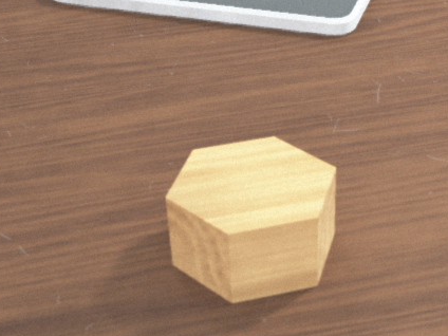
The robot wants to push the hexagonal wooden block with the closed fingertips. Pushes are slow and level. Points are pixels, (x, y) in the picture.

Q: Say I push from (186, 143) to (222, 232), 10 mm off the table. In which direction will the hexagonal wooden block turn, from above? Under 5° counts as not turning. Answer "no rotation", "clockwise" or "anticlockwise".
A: anticlockwise
